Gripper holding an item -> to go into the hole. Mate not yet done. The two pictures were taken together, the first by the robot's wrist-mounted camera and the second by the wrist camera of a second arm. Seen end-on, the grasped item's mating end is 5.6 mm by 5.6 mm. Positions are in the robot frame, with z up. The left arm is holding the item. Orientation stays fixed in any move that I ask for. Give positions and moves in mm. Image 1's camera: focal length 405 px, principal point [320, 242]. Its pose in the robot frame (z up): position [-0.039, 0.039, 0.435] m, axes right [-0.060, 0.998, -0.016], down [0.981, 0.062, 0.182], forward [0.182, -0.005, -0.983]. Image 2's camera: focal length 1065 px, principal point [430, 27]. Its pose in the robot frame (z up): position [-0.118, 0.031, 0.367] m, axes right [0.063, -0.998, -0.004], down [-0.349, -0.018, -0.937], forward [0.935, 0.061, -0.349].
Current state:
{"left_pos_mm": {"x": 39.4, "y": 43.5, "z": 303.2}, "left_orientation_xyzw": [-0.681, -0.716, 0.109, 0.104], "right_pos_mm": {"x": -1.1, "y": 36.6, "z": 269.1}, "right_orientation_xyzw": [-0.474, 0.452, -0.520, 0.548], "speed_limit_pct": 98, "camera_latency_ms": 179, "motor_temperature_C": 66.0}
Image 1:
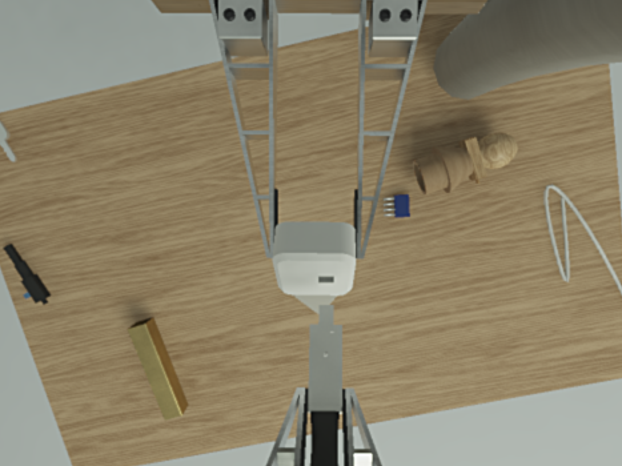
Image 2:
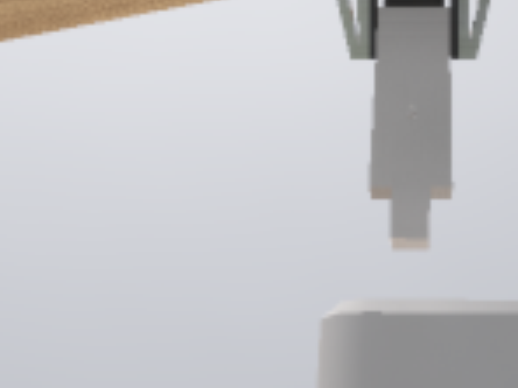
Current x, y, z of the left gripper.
{"x": 39.4, "y": 43.5, "z": 303.2}
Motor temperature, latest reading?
66.0 C
